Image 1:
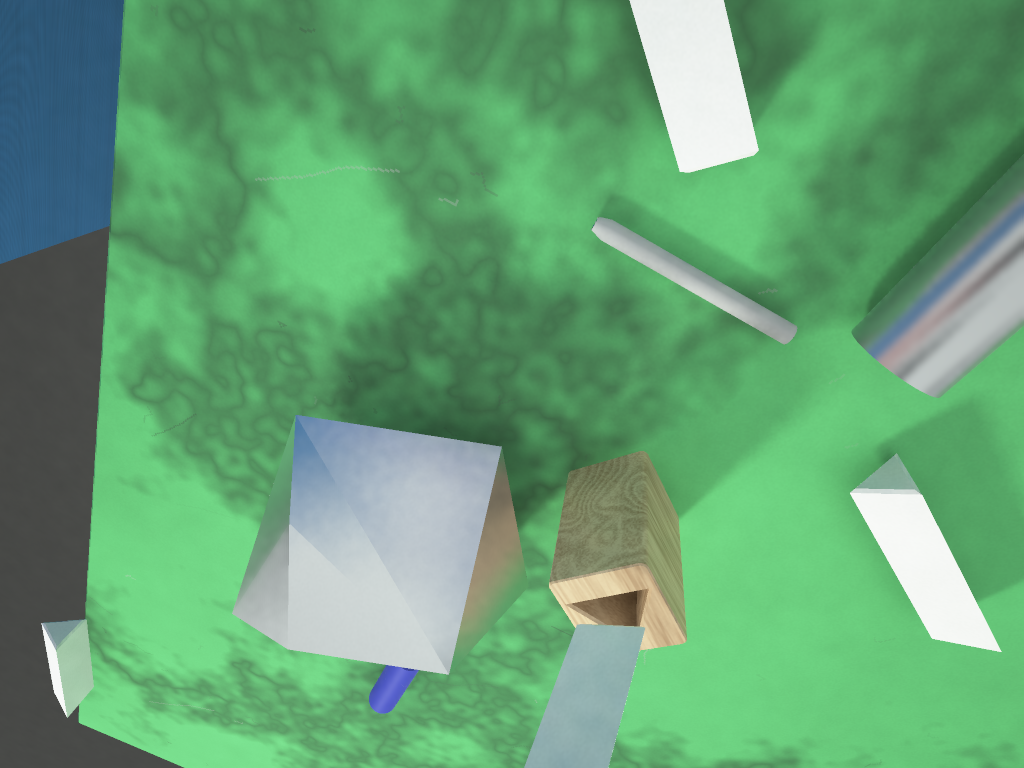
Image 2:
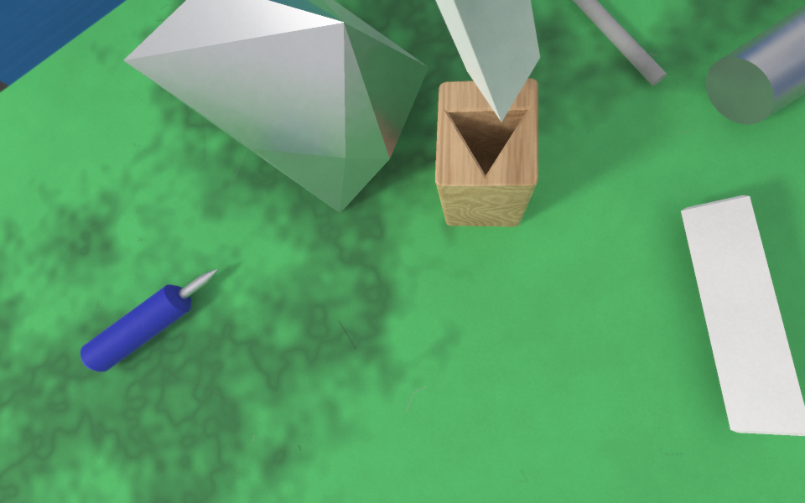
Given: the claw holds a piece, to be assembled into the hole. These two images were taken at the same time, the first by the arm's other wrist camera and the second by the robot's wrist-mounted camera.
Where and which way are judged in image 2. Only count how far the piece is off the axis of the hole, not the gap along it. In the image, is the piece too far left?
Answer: No
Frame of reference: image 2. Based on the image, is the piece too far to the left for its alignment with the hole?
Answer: No
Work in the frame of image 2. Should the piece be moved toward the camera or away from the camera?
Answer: toward the camera
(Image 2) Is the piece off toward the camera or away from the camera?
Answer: away from the camera
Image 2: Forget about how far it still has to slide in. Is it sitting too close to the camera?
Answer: No
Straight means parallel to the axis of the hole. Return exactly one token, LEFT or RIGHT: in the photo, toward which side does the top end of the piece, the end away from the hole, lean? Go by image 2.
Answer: LEFT
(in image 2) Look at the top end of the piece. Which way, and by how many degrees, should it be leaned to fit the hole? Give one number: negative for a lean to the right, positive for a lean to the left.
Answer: -13.7°
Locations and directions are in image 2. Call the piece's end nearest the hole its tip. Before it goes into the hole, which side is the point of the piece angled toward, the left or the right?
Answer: It's angled toward the right.
